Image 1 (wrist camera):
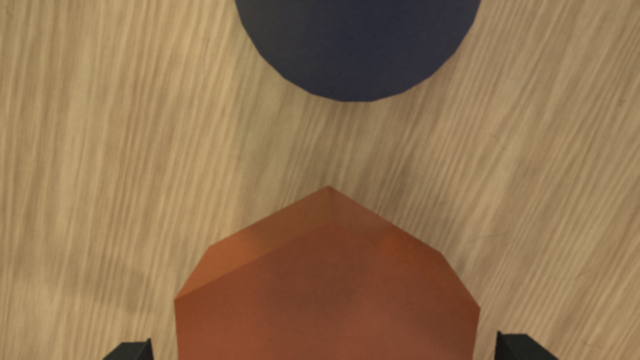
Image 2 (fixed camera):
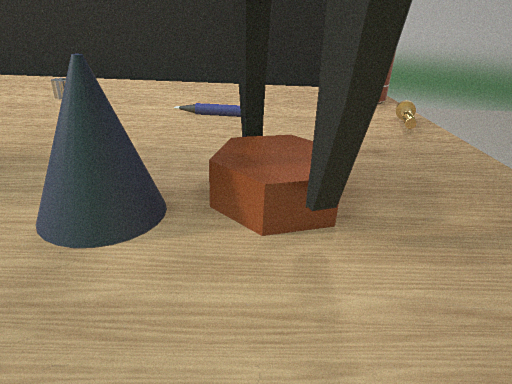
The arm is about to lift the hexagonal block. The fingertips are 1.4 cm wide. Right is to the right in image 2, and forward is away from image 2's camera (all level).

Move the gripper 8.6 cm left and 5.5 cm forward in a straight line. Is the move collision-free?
No
